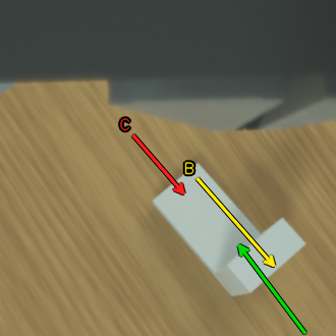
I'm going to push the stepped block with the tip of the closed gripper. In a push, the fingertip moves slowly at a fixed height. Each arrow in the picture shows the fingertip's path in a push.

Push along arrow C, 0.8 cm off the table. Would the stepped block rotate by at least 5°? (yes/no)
no
